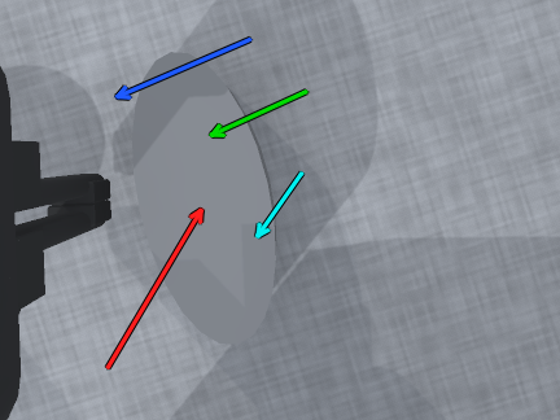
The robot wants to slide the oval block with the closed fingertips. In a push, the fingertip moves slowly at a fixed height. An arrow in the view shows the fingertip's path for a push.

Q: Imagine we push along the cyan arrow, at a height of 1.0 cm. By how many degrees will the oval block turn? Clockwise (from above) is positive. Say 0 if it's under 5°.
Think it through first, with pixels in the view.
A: The push goes from (301, 173) to (257, 235).
In the view, it goes mostly down.
The center of mass is at (210, 194).
The push's line passes right of the center of mass.
Pushing down, right of the center of mass, turns it clockwise.
Answer: 22
